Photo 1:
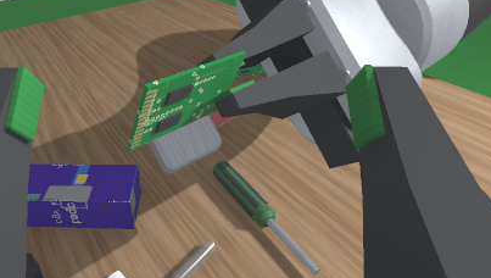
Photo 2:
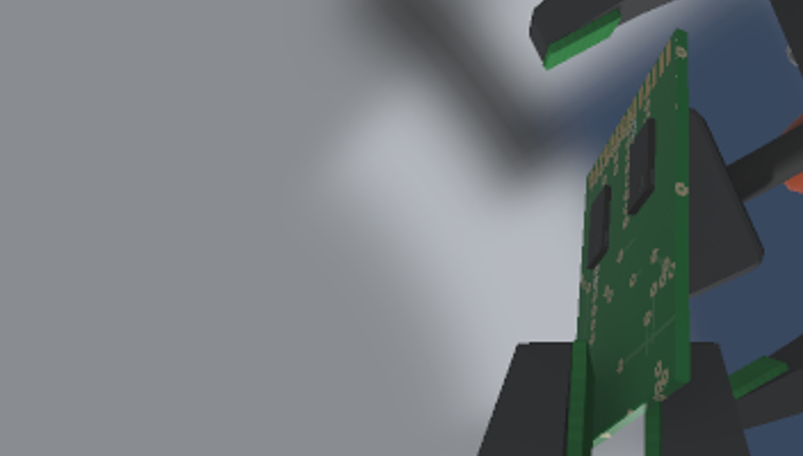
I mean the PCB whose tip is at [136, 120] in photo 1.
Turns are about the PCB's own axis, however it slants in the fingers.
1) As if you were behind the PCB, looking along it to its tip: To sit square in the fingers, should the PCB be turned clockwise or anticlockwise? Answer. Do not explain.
anticlockwise

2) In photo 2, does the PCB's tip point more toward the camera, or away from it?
away
